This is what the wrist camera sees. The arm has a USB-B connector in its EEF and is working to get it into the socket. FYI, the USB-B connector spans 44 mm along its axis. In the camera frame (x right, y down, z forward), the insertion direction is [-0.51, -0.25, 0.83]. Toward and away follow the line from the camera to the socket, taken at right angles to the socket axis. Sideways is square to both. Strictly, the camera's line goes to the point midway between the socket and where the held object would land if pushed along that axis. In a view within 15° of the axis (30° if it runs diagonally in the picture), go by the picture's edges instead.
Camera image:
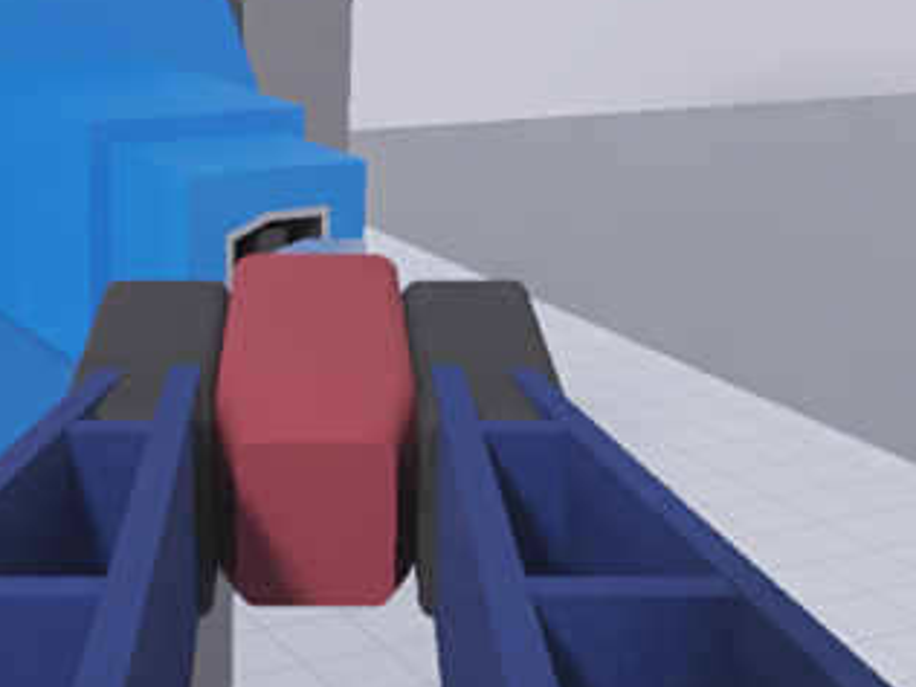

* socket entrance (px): (277, 272)
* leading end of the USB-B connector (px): (315, 290)
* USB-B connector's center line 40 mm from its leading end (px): (315, 499)
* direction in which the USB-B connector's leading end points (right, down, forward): [0.00, -0.30, 0.95]
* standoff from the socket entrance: 5.8 mm
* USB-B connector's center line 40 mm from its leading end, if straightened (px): (672, 453)
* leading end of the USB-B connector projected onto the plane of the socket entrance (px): (277, 272)
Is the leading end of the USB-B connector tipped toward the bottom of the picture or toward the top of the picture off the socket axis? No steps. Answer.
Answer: up
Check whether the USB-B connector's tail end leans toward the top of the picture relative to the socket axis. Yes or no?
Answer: no
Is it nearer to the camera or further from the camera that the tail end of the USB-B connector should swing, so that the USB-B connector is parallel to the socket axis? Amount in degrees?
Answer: further, 27 deg
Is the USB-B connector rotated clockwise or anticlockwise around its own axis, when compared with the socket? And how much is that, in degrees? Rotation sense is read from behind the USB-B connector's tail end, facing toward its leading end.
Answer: anticlockwise, 2 deg
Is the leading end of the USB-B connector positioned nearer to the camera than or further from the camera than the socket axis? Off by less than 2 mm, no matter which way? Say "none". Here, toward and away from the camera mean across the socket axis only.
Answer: none
